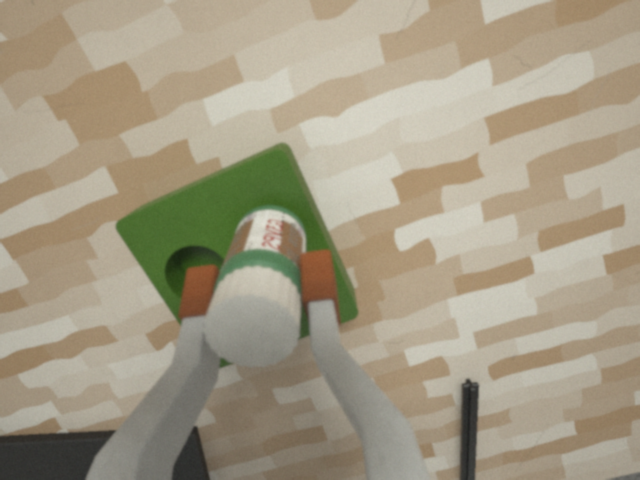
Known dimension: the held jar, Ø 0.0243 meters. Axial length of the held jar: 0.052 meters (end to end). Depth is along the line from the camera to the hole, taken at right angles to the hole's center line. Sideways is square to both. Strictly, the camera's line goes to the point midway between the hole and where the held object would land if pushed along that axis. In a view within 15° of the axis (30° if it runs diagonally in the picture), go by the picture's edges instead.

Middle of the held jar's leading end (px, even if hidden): (272, 234)
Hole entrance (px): (198, 275)
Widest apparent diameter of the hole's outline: 68 px
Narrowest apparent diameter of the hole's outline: 57 px
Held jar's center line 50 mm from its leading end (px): (252, 328)
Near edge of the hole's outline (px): (211, 249)
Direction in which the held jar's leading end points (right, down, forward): [-0.01, -0.48, 0.88]
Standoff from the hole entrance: 3 mm
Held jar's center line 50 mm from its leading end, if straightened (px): (248, 308)
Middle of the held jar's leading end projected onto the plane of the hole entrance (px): (273, 231)
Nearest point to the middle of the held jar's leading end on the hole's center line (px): (195, 279)
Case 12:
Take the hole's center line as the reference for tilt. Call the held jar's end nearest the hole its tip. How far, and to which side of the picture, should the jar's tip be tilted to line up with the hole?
3.9° to the right
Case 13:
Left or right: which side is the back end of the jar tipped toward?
Right
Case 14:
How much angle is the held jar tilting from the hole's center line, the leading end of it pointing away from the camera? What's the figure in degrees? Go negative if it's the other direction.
-5.8
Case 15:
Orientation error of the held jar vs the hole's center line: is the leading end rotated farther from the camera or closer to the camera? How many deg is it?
Closer, 5.8 degrees
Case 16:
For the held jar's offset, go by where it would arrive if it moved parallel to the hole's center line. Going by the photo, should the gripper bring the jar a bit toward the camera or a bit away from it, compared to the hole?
A bit away from the camera, 30 mm.
